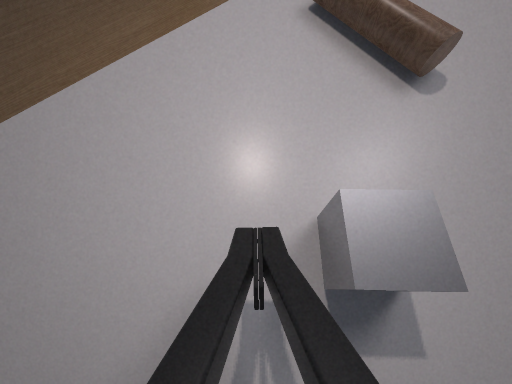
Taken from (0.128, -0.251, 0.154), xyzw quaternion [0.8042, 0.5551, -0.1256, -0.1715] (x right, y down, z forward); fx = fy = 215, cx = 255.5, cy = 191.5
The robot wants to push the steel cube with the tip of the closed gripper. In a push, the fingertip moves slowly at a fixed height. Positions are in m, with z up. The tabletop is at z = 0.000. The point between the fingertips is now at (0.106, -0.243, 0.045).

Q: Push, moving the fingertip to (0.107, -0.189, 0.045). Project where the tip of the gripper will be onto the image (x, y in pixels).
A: (350, 204)

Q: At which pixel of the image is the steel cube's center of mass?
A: (373, 244)

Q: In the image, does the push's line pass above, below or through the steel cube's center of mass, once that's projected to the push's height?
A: Above it

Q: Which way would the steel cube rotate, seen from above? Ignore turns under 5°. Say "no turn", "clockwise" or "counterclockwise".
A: clockwise

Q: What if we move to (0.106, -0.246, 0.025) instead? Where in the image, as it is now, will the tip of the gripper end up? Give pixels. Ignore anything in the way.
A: (252, 247)

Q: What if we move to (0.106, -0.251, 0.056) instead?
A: (239, 238)

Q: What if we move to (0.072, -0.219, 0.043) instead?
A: (274, 171)
